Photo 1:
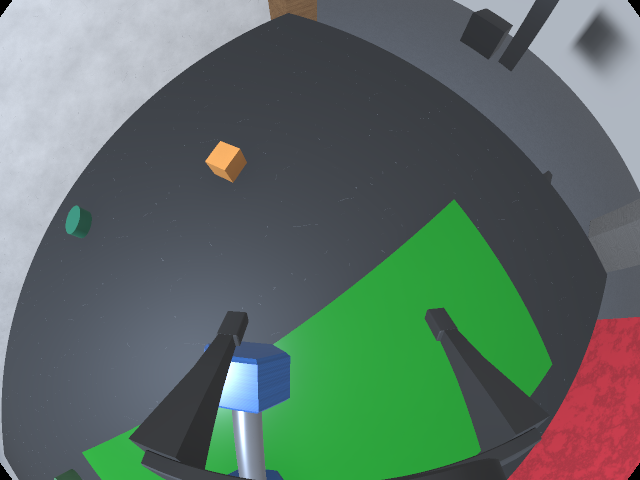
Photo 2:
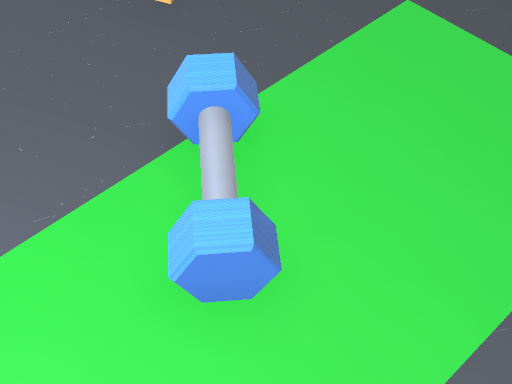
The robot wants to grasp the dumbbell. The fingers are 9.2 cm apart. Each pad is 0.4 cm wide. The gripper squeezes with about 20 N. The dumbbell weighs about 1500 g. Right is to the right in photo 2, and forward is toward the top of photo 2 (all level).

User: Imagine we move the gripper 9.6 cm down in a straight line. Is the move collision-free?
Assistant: No
